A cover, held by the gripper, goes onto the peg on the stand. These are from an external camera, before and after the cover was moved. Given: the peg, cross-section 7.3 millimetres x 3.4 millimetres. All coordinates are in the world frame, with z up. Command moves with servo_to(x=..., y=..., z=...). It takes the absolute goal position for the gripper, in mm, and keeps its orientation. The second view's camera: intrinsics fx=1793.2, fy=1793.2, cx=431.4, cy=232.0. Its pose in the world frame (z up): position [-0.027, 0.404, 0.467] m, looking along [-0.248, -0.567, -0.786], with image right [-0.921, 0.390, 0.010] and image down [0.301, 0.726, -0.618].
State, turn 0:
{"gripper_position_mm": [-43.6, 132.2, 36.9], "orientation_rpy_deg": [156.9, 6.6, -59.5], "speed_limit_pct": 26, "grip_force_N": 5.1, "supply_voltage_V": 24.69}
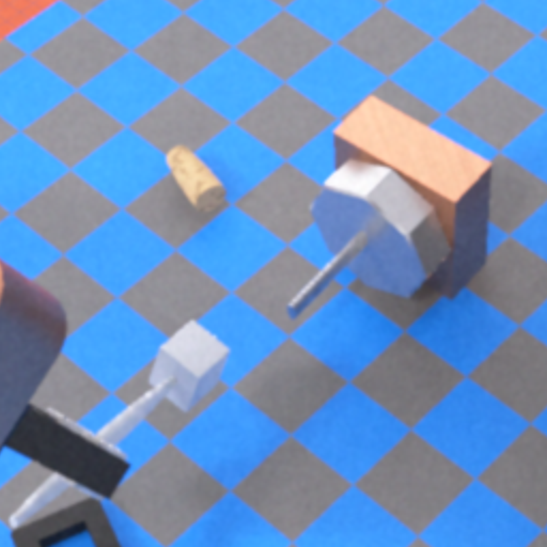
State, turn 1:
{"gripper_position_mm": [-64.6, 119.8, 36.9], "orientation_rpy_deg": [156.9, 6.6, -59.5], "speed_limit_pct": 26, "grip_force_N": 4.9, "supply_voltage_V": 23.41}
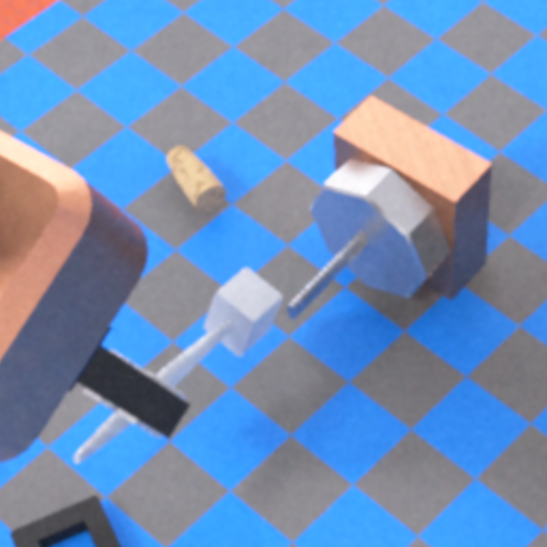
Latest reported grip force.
4.9 N

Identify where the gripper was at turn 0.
[-43.6, 132.2, 36.9]
